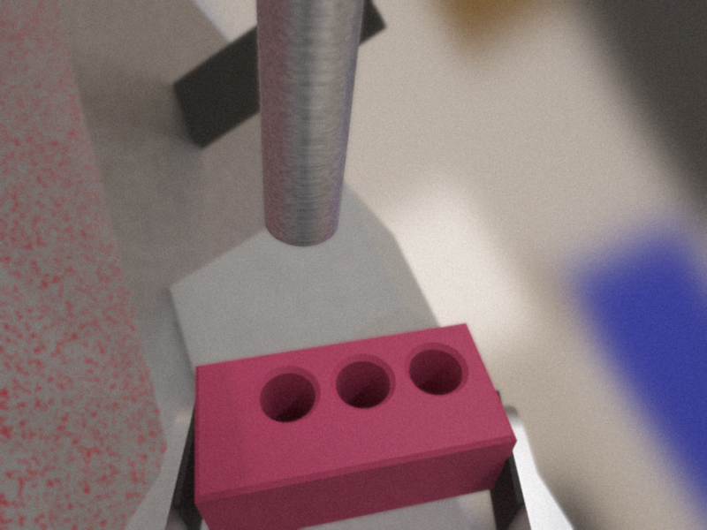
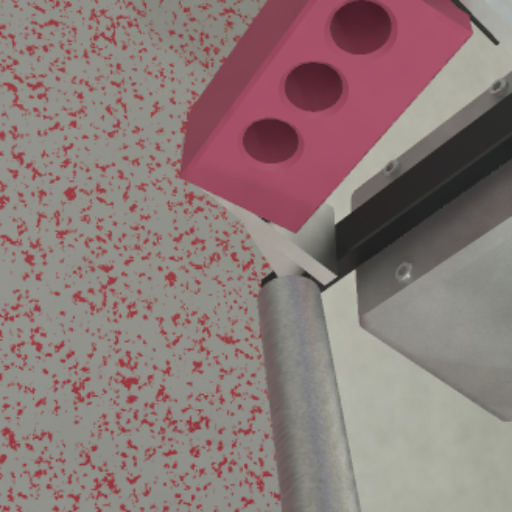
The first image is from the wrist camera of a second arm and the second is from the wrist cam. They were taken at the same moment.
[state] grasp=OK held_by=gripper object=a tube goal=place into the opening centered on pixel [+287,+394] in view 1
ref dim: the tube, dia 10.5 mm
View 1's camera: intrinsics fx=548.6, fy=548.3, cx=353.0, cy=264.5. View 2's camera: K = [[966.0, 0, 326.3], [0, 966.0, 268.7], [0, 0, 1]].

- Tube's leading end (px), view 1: x=301, y=218
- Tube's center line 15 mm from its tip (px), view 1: x=305, y=129
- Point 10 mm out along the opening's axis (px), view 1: x=282, y=365
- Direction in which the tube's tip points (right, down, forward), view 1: [-0.10, 0.64, 0.76]
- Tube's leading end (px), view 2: x=289, y=298
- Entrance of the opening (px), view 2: x=270, y=145
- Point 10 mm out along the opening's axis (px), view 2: x=269, y=176
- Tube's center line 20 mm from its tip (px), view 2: x=303, y=393
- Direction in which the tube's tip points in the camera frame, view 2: [-0.14, -0.69, 0.71]
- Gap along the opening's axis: 46.4 mm
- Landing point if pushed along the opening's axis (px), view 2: x=291, y=128
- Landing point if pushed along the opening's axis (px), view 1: x=316, y=394

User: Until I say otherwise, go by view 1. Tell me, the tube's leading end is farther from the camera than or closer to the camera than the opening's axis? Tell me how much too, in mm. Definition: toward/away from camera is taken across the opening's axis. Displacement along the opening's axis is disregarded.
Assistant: 1.1 mm closer

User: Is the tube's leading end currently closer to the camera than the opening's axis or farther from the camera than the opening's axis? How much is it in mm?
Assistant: 1.1 mm closer

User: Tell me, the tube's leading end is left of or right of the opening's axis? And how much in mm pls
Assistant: 5.8 mm right

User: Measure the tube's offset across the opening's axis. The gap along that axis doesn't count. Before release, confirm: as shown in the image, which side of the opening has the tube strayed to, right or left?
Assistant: Right

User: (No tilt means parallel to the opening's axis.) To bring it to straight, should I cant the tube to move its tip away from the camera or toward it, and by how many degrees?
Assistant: Tip toward the camera, 5.0°

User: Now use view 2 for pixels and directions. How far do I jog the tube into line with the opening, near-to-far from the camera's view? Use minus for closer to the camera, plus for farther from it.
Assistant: +4.3 mm

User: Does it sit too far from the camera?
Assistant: No.

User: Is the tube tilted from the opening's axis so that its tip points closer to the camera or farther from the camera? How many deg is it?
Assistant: 1.2° farther
